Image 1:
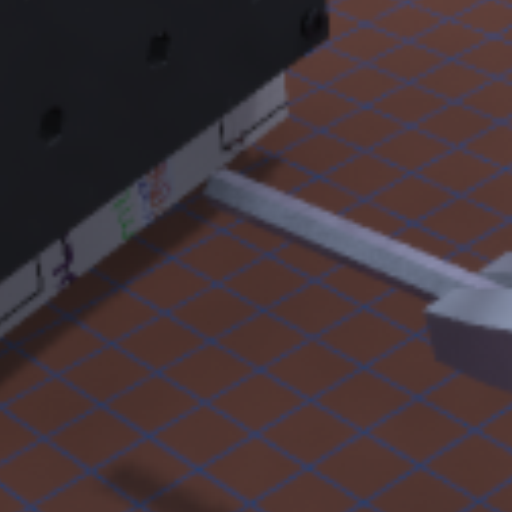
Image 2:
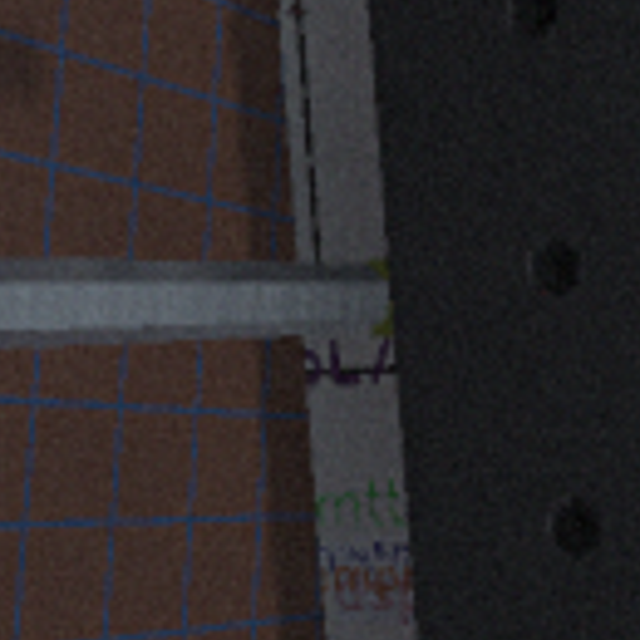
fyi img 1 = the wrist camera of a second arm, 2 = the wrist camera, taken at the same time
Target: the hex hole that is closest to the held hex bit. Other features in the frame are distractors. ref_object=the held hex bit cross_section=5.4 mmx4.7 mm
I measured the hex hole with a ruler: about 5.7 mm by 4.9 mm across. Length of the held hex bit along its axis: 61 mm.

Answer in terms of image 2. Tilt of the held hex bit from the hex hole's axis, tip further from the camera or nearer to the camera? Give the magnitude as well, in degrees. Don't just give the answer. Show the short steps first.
Tip at (365, 297)
30 mm back along its center line: (73, 302)
If it were straight, that would be at (84, 345)
The difference has a component of 6.3 px further from the camera
At about 13.01 px/mm, that's 6.3 / 13.01 = 0.5 mm
Its rear end leans asin(0.5 / 30) = 1° that way, so its tip points nearer to the camera
So: nearer, 1 degree

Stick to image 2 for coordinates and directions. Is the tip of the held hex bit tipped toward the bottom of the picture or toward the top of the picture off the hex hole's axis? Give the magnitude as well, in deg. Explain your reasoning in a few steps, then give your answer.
Tip at (365, 297)
30 mm back along its center line: (73, 302)
If it were straight, that would be at (84, 345)
The difference has a component of 44.9 px toward the top of the picture
At about 16.14 px/mm, that's 44.9 / 16.14 = 2.8 mm
Its rear end leans asin(2.8 / 30) = 5° that way, so its tip points toward the bottom of the picture
So: down, 5 degrees

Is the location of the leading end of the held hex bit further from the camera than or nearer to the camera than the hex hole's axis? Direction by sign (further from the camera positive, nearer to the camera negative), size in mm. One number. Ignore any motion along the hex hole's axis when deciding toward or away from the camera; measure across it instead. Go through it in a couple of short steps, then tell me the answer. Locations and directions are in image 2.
Image 2: tip at (365, 297), hex hole at (553, 267)
Image 1: tip at (215, 186), hex hole at (52, 125)
Let g be the gap along the axis, d the offset away from image 2's camera, and s the offset downward in image 2
s ≈ -0.2 mm
In image 2 it looks 14.7 mm out along the axis: 0.47 g + 0.88 d = 14.7
In image 1 it looks 23.2 mm out along the axis: 0.79 g + 0.43 d + 0.44 s = 23.2
Solving: g = 28.7 mm, d = 1.4 mm
So: 1.4
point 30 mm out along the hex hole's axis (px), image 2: (370, 299)
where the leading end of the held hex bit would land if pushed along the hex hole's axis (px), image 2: (540, 268)
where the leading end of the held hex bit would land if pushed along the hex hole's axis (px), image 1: (53, 133)

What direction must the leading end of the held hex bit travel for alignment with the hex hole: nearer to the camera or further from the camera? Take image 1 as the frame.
nearer
